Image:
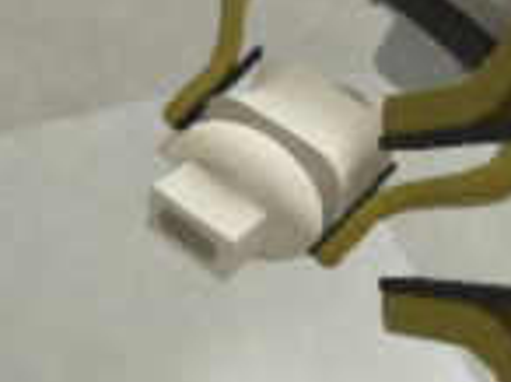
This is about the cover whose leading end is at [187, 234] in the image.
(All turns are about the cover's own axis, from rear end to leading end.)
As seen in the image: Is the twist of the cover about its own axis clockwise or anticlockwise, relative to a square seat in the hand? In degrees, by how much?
13 deg anticlockwise
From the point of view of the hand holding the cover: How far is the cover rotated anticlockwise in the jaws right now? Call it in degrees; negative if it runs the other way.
-13
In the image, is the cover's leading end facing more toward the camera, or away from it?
Toward
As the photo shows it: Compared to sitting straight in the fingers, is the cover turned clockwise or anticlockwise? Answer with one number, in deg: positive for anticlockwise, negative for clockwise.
13
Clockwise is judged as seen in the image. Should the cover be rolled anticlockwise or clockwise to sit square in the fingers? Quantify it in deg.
13 deg clockwise
